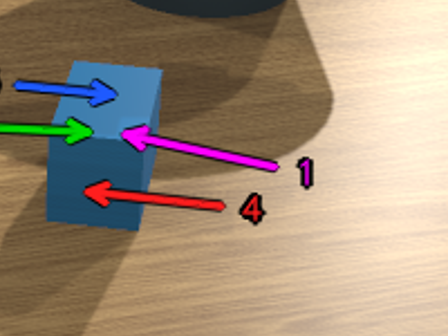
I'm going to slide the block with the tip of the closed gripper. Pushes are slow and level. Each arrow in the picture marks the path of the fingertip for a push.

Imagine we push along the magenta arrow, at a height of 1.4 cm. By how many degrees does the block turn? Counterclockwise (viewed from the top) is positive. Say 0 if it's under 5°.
19
